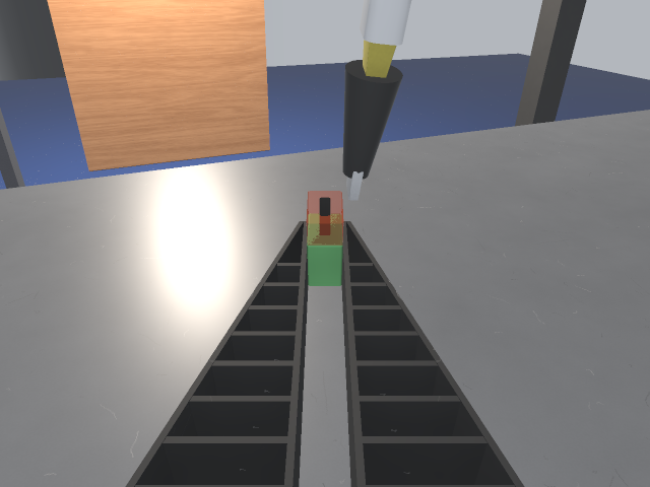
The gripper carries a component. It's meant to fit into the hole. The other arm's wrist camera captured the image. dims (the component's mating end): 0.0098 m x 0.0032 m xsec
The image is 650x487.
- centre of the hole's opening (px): [324, 206]
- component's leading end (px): [351, 192]
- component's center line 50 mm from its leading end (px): [381, 32]
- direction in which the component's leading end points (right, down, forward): [-0.12, 0.77, 0.63]
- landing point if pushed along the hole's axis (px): [351, 193]
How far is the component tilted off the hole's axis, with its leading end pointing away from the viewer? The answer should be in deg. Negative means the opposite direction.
-0.3
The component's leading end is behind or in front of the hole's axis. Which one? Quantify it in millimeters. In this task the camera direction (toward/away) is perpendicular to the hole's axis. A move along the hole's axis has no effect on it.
behind, 7.9 mm
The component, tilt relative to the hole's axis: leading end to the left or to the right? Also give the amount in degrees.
left, 6.6°
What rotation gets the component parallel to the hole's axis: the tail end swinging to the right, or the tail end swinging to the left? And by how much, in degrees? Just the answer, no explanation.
left, 6.6°
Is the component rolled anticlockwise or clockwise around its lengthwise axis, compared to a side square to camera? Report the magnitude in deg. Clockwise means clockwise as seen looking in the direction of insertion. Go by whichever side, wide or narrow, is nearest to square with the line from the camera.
anticlockwise, 10.8°
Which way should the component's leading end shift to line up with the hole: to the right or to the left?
left
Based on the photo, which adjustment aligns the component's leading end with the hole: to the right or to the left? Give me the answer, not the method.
left
